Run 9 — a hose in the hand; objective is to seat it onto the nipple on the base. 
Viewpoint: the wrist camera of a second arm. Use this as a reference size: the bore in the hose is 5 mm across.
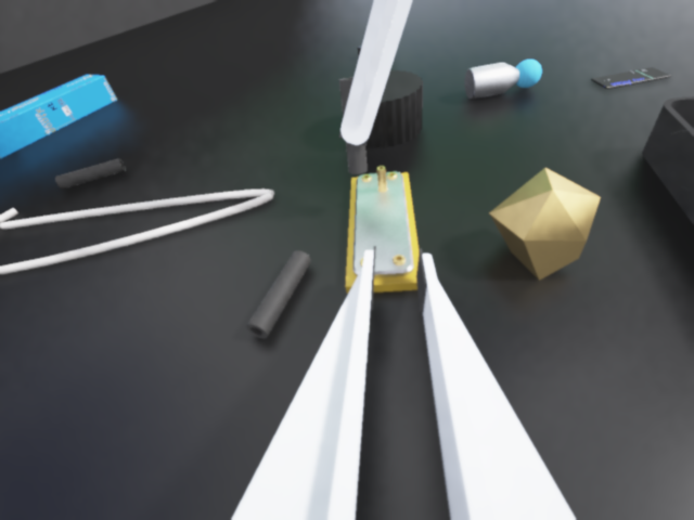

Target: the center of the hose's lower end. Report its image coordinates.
(358, 171)

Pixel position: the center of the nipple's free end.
(381, 168)

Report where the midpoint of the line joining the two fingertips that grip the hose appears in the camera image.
(353, 138)

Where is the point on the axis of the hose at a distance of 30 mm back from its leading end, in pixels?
(351, 102)

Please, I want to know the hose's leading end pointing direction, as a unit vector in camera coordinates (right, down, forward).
[0.10, 0.86, 0.50]

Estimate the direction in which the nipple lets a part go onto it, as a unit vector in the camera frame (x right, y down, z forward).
[0.13, 0.71, 0.69]

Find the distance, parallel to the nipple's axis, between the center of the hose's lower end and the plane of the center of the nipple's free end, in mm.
1.7 mm

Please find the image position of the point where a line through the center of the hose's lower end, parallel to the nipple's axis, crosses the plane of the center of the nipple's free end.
(358, 174)

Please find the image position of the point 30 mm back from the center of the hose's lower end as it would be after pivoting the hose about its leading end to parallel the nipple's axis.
(349, 107)

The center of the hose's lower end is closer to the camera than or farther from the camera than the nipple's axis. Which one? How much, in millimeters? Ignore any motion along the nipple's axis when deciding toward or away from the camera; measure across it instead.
closer, 3.4 mm

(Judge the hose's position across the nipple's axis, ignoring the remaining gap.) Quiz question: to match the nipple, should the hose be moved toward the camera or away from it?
Away from it

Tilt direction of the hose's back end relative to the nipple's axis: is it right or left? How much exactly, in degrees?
right, 1.5 deg

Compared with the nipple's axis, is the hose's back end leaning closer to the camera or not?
no

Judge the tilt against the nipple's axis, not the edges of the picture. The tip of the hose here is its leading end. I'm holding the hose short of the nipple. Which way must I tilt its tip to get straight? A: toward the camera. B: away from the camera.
B

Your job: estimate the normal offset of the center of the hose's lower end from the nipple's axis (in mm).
11.2 mm
